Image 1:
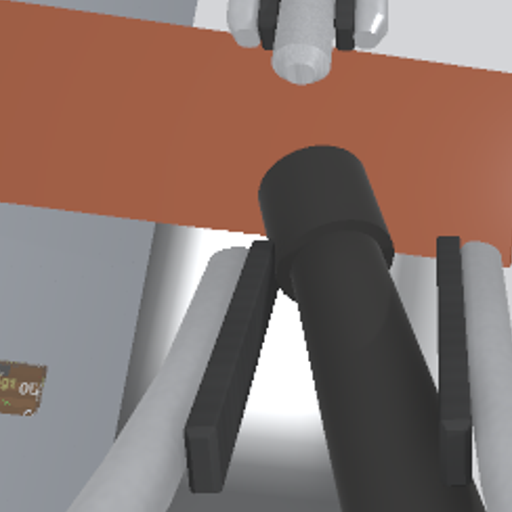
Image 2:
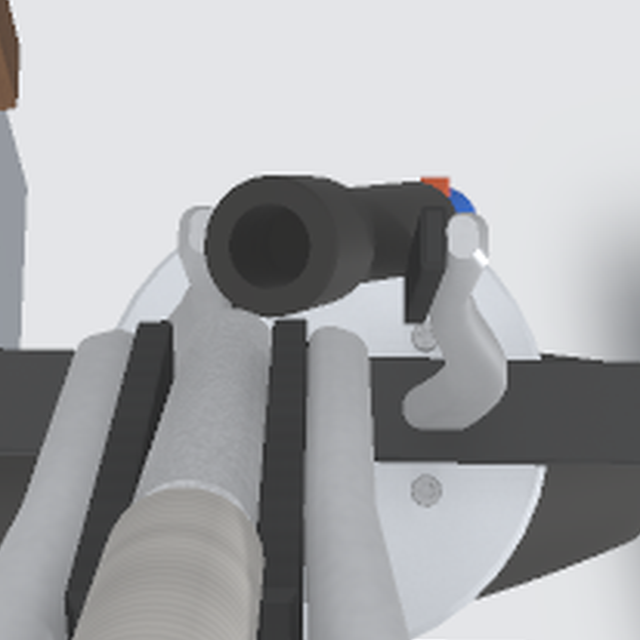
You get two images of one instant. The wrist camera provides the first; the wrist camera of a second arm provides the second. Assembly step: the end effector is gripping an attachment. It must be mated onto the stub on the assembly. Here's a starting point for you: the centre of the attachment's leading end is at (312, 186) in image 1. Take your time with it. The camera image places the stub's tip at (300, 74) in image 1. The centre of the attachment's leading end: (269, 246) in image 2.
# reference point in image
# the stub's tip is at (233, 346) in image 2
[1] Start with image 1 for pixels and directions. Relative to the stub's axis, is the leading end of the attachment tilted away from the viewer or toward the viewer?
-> Away
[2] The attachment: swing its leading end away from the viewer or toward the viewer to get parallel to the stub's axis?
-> Toward
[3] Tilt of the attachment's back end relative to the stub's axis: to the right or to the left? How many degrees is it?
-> Right, 15°
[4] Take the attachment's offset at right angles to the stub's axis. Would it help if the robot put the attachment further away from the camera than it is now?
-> No
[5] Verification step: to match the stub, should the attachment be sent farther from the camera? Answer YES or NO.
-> NO
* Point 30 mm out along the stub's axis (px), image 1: (269, 324)
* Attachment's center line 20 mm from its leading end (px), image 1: (358, 334)
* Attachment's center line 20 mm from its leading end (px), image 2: (339, 237)
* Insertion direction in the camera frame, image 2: [0.02, 0.11, -0.99]
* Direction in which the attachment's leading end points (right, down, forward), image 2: [-0.27, -0.09, -0.96]
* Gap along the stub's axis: 12.1 mm
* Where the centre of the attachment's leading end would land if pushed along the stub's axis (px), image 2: (261, 288)
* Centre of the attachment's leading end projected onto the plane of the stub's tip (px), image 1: (321, 99)
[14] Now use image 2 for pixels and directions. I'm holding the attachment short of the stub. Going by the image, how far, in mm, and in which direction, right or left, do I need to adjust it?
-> 1.1 mm, left
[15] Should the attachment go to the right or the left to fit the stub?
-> It should go to the left.
